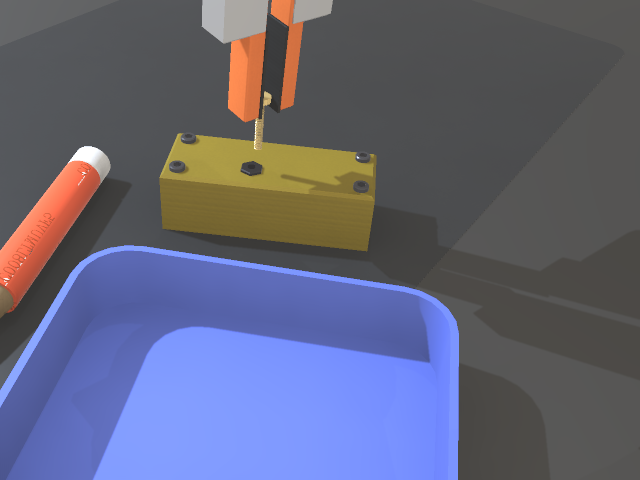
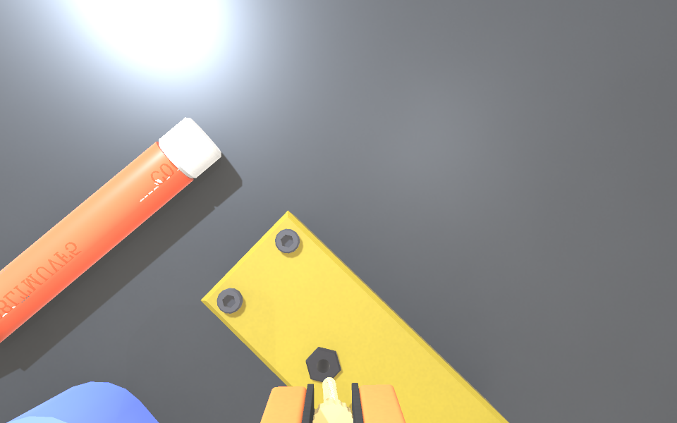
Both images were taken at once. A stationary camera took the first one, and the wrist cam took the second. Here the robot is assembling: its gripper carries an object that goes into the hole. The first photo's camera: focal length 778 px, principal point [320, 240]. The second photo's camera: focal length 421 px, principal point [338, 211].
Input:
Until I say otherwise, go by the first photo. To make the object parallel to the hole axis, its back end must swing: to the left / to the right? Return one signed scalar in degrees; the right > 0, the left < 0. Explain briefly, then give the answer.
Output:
Tip at [257, 148]
10 mm back along its center line: [259, 124]
If it were straight, that would be at [258, 124]
The difference has a component of 0.8 px to the right
At about 2.78 px/mm, that's 0.8 / 2.78 = 0.3 mm
Its back end leans asin(0.3 / 10) = 2° that way, so its tip points to the left
=> -2
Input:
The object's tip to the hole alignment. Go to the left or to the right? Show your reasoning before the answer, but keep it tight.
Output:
Tip at [257, 148], hole at [251, 166]
Gap along the axis ≈ 8.5 mm
Pushed straight in, it lands at [257, 167]
Its miss has a component of 5.6 px to the right
Scale that way ≈ 2.67 px/mm
Offset = 5.6 / 2.67 = 2.1 mm
=> left
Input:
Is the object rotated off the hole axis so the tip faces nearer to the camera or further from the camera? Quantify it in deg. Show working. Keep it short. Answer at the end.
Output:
Tip at [257, 148]
10 mm back along its center line: [259, 124]
If it were straight, that would be at [258, 124]
The difference has a component of 0.4 px further from the camera
At about 1.44 px/mm, that's 0.4 / 1.44 = 0.3 mm
Its back end leans asin(0.3 / 10) = 2° that way, so its tip points nearer to the camera
=> 2 degrees nearer
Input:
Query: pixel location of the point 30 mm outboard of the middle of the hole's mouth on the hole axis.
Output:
[253, 95]
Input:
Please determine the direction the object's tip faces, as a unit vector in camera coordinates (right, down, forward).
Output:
[-0.11, 0.79, 0.61]
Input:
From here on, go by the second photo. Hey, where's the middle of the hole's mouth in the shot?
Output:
[323, 366]
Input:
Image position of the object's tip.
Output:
[329, 383]
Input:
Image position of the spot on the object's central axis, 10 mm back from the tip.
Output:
[330, 400]
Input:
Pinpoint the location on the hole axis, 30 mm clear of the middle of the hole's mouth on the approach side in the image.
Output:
[319, 416]
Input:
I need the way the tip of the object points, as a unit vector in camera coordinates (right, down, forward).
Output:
[-0.05, 0.08, 1.00]
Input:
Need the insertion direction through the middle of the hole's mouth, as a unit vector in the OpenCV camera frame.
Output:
[-0.01, 0.08, 1.00]
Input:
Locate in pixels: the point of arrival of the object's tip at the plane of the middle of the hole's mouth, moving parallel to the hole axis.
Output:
[329, 372]
